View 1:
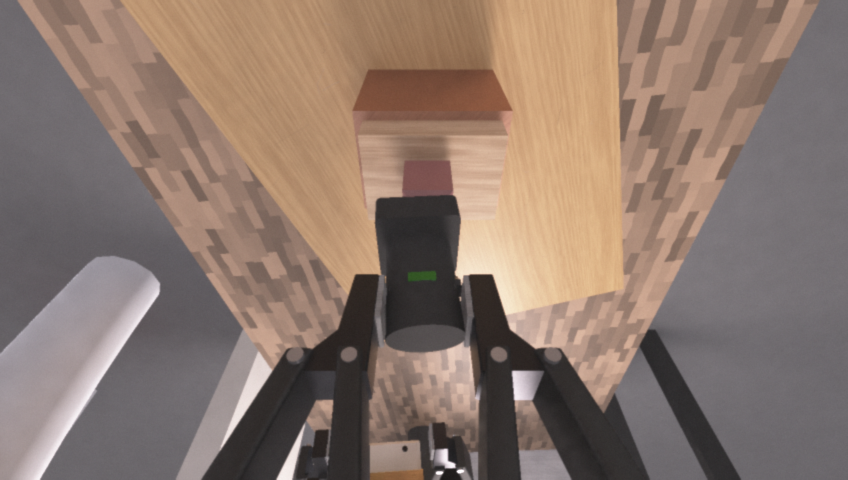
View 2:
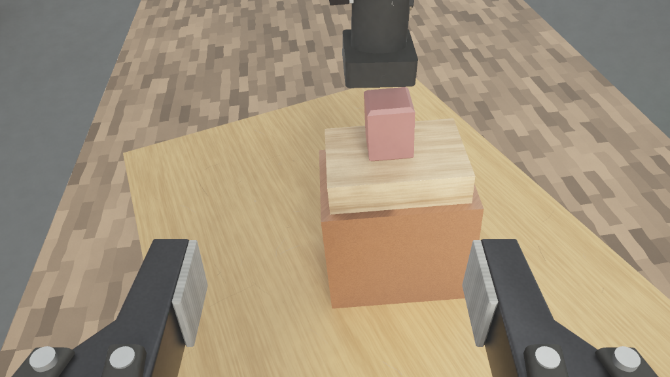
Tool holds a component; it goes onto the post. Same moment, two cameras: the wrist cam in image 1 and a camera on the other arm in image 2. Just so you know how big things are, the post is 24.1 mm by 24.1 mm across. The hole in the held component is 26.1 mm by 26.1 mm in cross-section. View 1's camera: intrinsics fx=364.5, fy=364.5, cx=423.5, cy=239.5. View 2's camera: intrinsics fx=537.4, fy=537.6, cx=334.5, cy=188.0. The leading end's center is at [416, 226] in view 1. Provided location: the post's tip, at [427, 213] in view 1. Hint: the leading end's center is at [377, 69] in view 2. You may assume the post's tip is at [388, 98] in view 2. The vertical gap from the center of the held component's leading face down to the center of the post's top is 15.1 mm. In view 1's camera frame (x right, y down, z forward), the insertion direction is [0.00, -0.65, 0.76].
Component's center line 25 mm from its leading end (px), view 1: [420, 267]
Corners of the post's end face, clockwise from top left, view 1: [406, 196], [449, 196], [447, 229], [407, 229]
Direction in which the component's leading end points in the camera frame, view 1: [-0.07, -0.68, 0.73]
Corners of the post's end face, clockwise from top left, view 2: [367, 90], [405, 86], [410, 106], [370, 110]
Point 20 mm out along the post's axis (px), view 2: [388, 63]
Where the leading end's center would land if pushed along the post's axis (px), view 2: [378, 95]
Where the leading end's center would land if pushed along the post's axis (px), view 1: [417, 207]
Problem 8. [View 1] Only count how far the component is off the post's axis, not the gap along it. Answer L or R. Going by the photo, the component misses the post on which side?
L
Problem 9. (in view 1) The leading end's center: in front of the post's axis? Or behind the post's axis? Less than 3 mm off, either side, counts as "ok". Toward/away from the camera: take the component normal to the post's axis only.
In front
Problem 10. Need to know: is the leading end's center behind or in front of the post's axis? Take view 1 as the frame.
In front
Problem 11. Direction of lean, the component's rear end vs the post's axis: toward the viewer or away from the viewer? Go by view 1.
Away
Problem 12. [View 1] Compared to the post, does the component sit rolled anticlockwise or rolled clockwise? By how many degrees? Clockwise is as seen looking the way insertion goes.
0°
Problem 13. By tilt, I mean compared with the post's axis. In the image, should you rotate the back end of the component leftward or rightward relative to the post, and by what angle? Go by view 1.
Leftward, 4°
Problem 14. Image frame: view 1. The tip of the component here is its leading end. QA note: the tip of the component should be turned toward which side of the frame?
Right
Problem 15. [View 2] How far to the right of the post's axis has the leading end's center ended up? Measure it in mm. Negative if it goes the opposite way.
-5.4
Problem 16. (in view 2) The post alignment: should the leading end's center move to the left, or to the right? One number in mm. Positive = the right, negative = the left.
5.4
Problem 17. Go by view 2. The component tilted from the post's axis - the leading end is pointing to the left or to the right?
Left
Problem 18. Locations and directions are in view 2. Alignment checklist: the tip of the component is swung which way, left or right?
left
